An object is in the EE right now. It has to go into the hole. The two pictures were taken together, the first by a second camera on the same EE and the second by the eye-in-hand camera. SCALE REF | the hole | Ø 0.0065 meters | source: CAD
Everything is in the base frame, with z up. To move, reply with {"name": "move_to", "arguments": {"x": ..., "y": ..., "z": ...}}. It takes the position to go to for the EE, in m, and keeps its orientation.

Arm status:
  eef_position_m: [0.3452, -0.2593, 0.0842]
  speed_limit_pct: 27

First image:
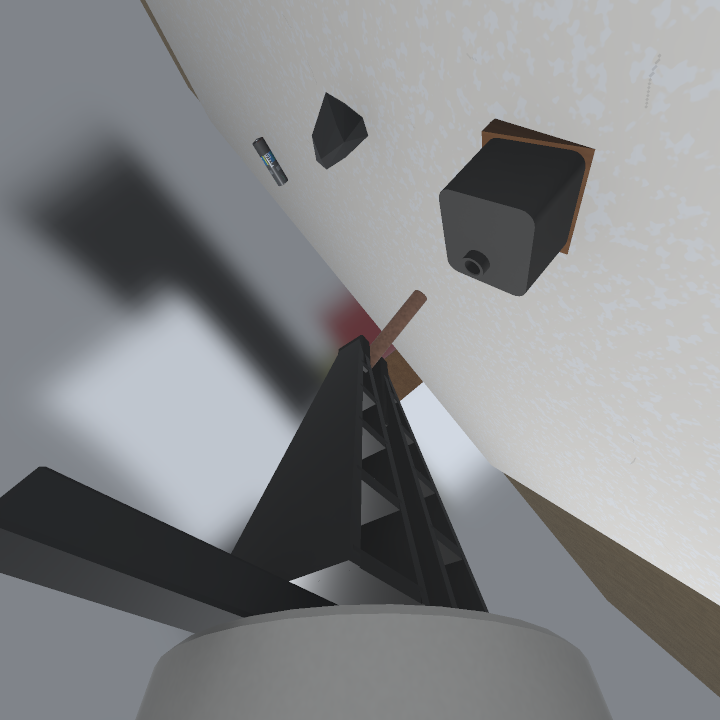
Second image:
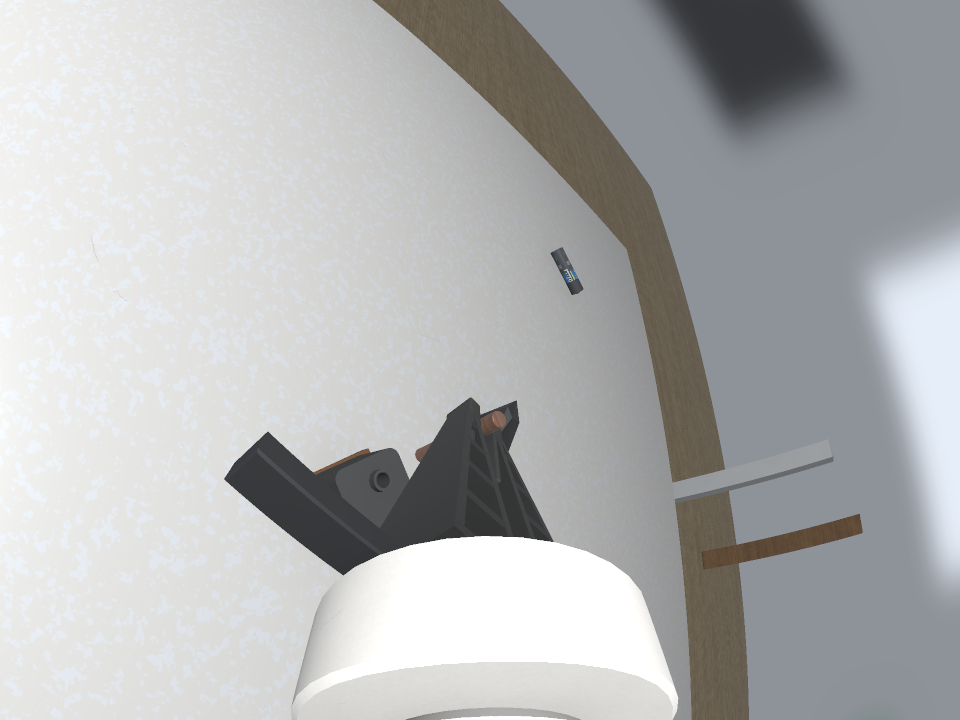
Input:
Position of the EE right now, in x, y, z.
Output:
[0.3452, -0.2593, 0.0842]

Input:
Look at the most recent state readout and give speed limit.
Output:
27%

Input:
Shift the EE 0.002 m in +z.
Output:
{"name": "move_to", "arguments": {"x": 0.3452, "y": -0.2593, "z": 0.0862}}
